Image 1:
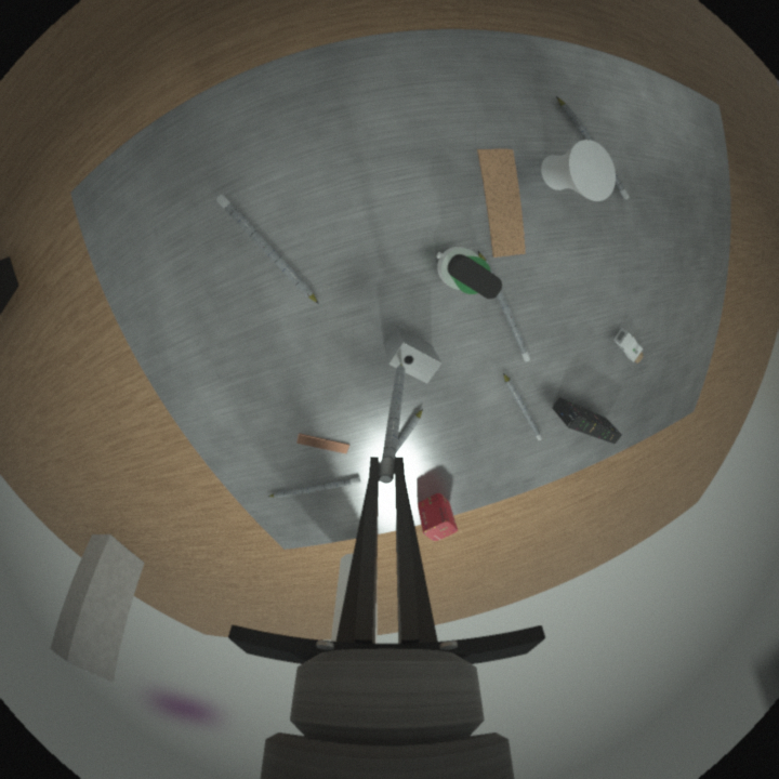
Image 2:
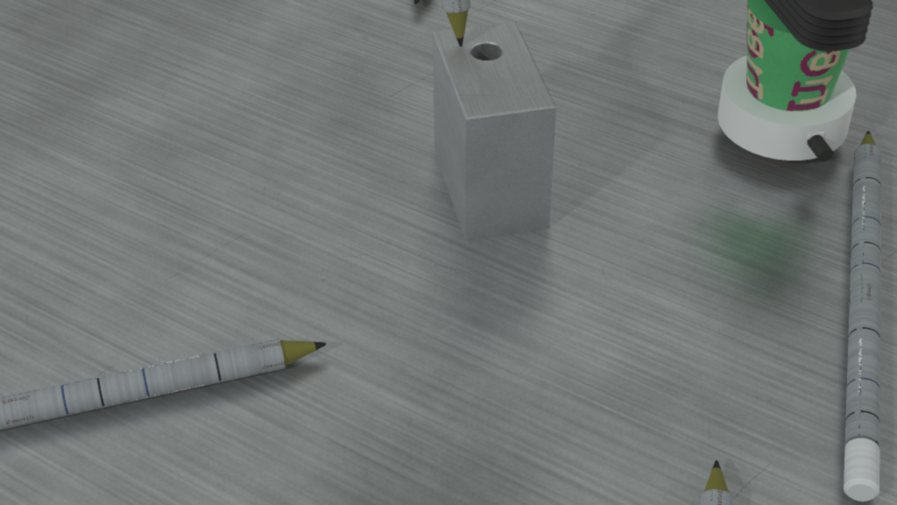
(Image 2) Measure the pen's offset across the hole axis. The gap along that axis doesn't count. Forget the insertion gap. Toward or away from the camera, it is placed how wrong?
Too far away from the camera
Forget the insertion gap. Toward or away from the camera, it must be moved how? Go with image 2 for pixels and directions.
Toward the camera
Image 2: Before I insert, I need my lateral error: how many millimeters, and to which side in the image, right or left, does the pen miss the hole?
7.5 mm, left
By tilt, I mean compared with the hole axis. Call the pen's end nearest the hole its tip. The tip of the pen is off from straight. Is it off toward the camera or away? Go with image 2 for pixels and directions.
toward
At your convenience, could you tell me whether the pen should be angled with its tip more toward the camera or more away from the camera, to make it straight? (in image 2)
Away
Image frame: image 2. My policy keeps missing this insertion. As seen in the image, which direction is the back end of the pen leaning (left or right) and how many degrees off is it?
Left, 6 degrees
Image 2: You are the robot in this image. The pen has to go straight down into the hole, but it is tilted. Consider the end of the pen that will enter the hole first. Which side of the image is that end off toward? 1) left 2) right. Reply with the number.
2
